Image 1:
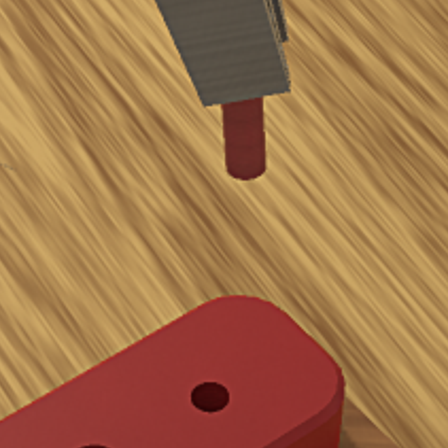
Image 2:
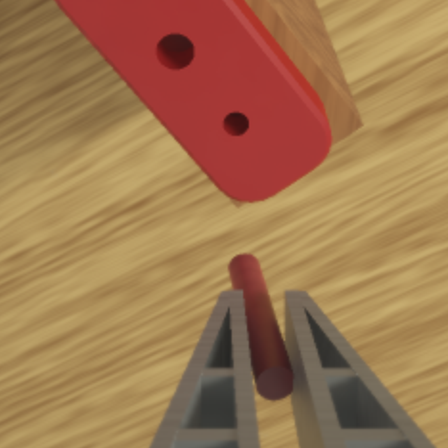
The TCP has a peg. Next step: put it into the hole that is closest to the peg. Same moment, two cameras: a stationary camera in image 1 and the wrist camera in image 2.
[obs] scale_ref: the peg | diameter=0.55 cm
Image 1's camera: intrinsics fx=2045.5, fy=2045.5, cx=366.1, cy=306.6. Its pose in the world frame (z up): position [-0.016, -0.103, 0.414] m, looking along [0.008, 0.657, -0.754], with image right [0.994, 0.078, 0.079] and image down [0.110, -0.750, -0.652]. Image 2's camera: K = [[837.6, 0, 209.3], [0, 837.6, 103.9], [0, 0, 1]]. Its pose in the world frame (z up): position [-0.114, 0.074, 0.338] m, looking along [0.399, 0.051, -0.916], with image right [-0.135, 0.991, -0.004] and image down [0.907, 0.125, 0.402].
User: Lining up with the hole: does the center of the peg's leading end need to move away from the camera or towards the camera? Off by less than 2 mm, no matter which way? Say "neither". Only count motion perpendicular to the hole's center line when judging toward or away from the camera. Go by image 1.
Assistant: neither
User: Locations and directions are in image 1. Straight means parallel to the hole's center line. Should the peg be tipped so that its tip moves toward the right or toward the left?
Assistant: Its tip should move toward the left.
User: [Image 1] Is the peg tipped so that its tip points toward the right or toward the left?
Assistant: Its tip points toward the right.
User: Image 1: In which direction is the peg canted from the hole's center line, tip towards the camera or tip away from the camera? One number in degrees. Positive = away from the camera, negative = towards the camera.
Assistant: -6
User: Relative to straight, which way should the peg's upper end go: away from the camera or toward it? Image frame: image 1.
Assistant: Its upper end should go toward the camera.
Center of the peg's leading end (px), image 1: (246, 167)
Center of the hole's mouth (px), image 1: (210, 397)
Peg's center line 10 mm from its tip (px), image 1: (242, 107)
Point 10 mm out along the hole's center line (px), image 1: (211, 355)
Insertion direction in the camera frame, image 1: [-0.08, 0.65, 0.75]
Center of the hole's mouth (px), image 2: (236, 124)
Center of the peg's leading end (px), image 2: (244, 267)
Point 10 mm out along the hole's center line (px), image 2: (237, 144)
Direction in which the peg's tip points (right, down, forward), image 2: [-0.10, -0.32, 0.94]
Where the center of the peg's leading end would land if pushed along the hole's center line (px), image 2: (236, 139)
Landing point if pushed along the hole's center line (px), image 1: (235, 396)
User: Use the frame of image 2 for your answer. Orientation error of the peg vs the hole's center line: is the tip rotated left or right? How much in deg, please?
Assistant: Left, 6 degrees
